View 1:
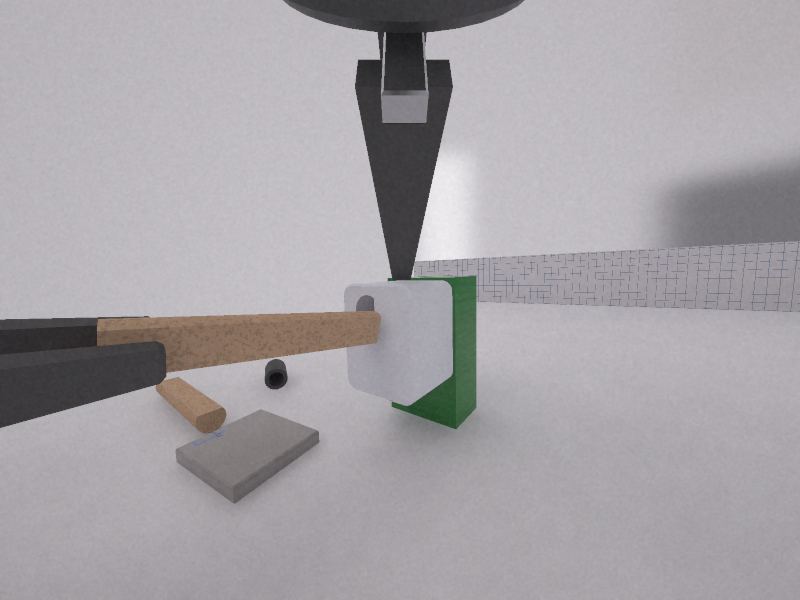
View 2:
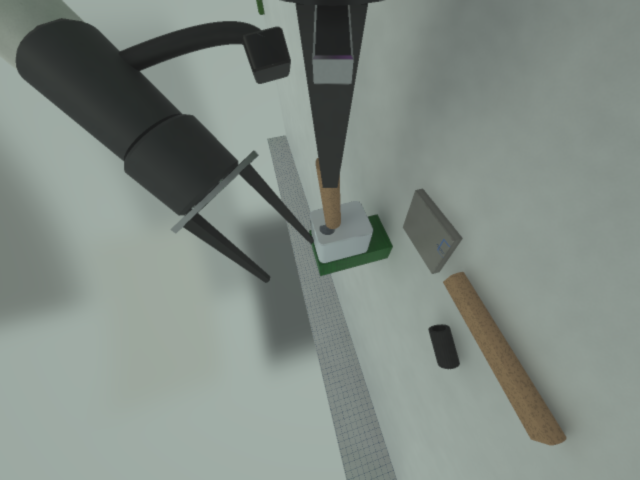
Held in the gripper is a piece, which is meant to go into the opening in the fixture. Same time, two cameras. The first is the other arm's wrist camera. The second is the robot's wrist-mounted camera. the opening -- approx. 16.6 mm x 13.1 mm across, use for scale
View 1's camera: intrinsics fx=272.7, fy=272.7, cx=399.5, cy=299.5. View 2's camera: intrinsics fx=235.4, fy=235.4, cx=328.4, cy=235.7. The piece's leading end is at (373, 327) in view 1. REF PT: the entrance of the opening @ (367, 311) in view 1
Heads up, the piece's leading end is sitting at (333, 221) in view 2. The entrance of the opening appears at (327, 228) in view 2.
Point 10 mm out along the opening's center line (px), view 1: (352, 314)
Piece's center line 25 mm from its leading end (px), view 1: (328, 330)
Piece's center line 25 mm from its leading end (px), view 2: (332, 210)
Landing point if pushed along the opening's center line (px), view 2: (333, 222)
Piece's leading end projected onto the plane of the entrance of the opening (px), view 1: (375, 326)
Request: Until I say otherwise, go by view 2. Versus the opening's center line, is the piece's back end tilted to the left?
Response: Yes
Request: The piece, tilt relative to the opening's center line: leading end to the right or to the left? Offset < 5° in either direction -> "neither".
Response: neither
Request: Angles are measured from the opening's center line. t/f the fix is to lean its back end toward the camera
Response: false
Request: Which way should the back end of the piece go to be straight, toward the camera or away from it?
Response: Away from the camera, by 9°.
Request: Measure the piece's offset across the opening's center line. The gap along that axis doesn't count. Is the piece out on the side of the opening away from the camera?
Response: Yes
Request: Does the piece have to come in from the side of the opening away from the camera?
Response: Yes
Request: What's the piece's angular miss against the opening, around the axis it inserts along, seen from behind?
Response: 10 degrees clockwise
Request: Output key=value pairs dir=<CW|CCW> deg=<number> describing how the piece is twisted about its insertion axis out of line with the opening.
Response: dir=CW deg=10
